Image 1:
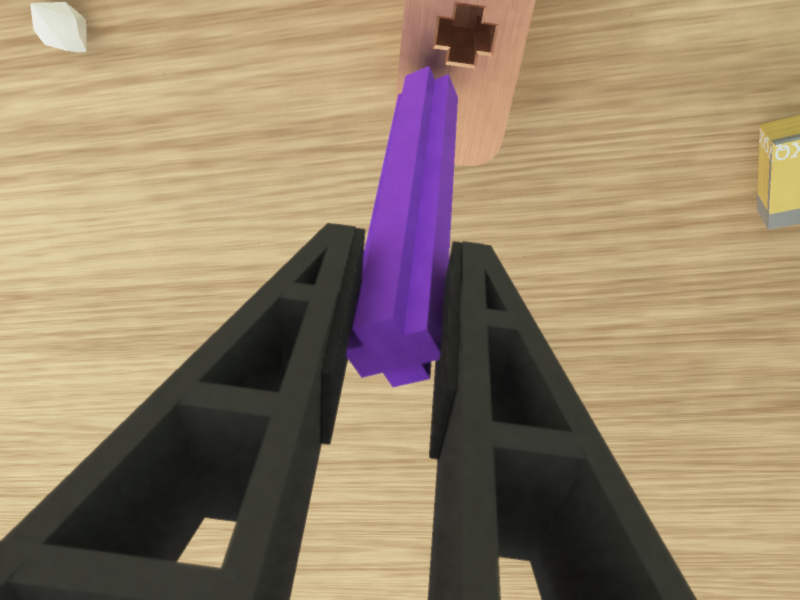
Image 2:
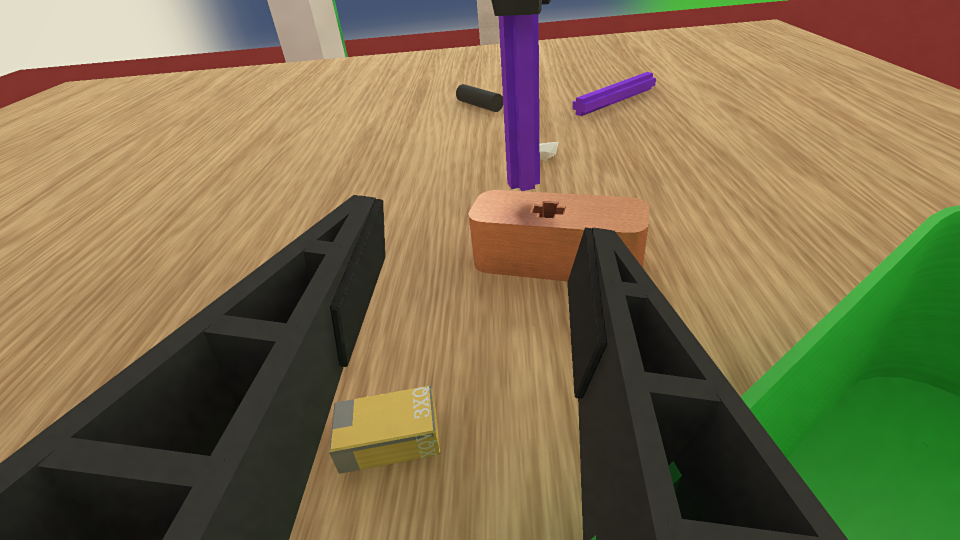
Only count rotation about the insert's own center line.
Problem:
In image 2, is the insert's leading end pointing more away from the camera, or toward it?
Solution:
Away
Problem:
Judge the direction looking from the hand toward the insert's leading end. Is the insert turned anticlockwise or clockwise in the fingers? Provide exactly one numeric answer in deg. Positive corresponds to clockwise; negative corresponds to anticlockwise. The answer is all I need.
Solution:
-30
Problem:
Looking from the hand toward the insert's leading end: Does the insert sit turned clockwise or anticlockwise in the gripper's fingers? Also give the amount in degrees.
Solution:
Anticlockwise, 30°
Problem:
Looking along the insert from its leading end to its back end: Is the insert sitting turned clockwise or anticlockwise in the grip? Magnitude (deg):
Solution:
Clockwise, 30°
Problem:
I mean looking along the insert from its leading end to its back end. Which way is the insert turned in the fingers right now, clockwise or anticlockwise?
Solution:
Clockwise
